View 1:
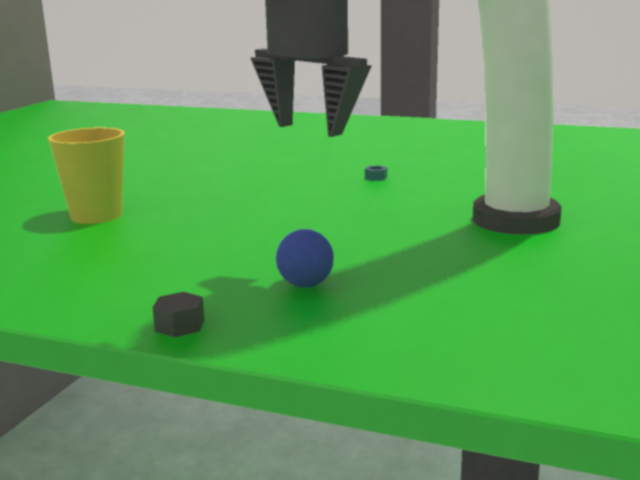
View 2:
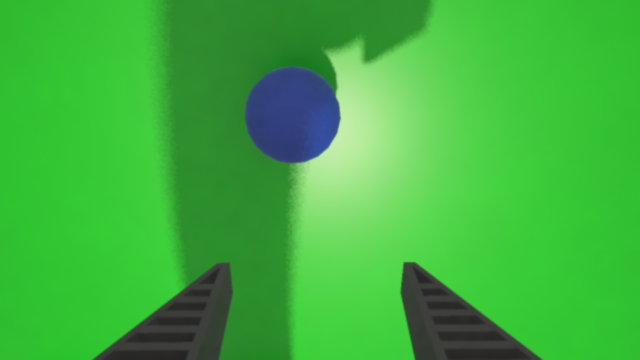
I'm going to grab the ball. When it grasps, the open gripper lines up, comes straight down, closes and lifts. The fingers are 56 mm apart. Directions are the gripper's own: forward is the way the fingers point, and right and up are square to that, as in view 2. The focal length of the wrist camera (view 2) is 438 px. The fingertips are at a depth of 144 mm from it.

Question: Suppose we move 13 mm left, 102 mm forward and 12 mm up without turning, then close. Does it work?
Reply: Yes.
